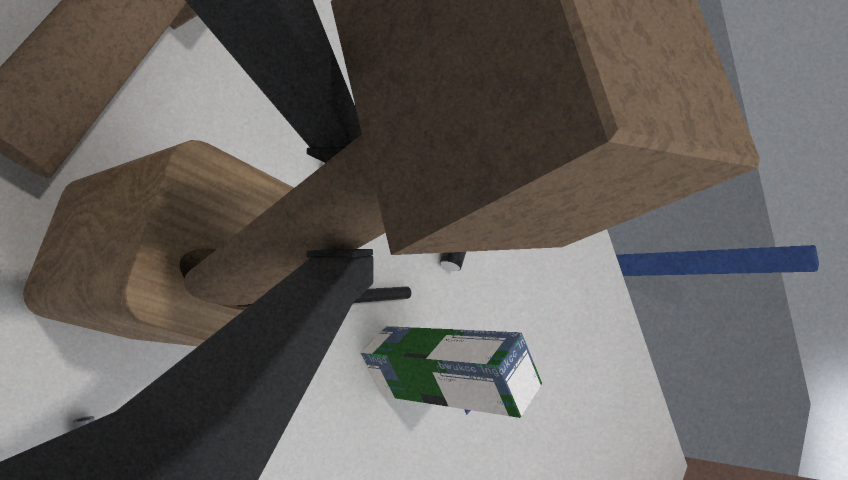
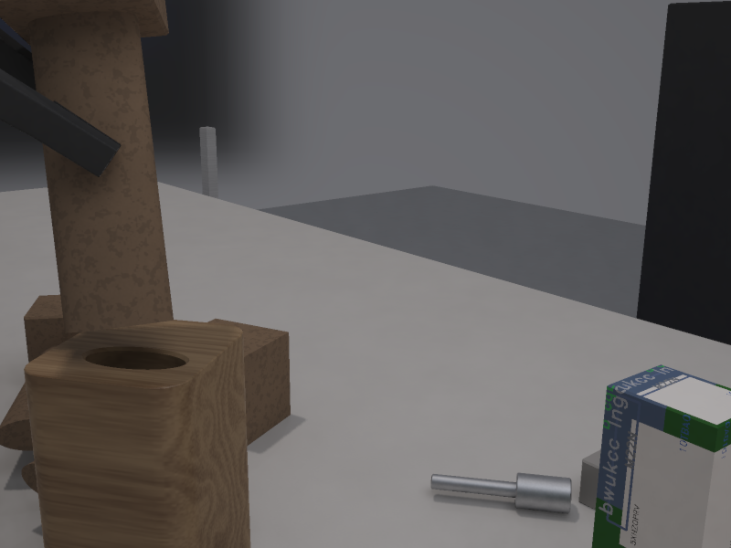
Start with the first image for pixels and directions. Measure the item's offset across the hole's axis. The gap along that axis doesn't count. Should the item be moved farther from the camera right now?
Yes

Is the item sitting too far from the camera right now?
No

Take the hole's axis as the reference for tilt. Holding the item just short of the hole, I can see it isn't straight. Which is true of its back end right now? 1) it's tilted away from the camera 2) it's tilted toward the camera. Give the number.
2

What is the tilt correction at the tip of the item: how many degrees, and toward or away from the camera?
6° toward the camera

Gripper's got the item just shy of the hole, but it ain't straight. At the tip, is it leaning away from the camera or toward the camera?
Away

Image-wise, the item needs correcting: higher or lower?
Higher

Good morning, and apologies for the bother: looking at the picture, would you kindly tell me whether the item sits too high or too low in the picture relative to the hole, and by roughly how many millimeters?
Too low, by 1 mm

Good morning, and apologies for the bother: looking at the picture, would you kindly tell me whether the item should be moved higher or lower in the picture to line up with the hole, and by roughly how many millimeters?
Higher, by 1 mm

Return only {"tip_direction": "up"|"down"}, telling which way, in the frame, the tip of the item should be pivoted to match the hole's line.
{"tip_direction": "up"}

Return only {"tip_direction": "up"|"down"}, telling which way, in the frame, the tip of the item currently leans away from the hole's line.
{"tip_direction": "down"}

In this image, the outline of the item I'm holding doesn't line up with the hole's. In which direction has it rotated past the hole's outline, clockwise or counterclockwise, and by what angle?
Counterclockwise, 20°.

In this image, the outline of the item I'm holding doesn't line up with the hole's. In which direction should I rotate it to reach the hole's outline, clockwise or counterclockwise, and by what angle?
Clockwise, 20°.
